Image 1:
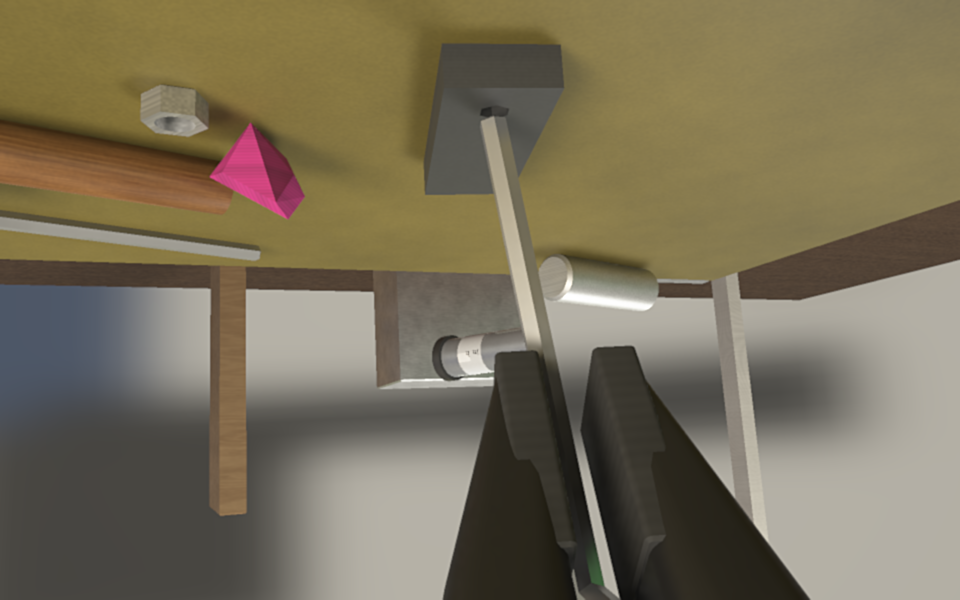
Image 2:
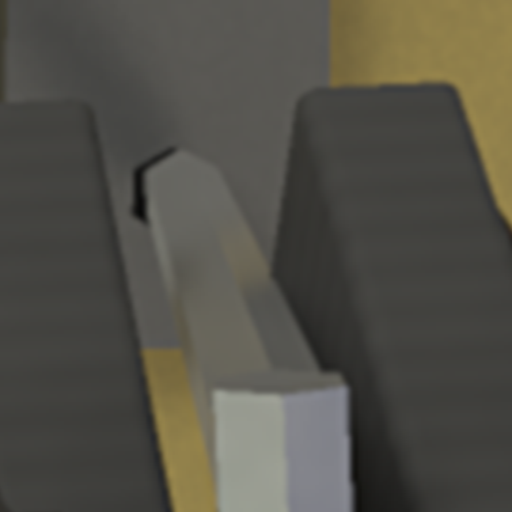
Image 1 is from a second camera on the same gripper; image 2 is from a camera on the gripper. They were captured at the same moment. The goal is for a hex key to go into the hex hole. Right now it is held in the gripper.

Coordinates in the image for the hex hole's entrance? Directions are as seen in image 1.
(494, 112)
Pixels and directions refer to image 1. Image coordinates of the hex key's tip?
(492, 120)
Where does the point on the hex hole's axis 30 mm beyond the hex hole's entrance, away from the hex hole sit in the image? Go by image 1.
(505, 284)
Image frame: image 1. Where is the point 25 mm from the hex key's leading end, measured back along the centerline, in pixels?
(521, 261)
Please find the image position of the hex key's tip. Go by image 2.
(182, 189)
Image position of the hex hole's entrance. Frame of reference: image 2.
(171, 193)
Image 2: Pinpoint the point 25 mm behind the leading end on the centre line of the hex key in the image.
(202, 244)
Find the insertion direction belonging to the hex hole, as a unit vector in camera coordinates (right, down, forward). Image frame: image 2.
[-0.08, -0.02, 1.00]
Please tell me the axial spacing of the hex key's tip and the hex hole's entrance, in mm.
1.4
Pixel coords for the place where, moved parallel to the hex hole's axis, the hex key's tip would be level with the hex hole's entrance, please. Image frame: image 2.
(178, 187)
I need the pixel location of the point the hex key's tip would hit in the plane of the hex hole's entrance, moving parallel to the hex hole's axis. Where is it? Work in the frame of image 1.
(491, 113)
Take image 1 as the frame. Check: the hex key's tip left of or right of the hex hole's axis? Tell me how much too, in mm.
0.5 mm left
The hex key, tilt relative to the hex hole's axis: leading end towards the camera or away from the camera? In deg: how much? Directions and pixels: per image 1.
1° towards
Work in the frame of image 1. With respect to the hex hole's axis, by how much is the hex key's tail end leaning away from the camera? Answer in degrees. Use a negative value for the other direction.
1
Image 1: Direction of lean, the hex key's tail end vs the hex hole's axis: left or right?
right
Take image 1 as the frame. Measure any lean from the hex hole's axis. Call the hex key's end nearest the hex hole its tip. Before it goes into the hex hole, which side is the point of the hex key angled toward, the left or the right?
It's angled toward the left.
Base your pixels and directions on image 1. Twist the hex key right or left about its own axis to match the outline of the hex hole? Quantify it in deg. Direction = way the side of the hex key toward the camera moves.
3° right
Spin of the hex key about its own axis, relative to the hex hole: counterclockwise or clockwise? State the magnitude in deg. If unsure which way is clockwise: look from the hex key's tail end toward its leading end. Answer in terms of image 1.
3° counterclockwise
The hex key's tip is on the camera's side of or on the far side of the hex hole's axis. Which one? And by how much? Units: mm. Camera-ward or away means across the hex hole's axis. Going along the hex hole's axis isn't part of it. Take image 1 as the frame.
0.3 mm to the far side
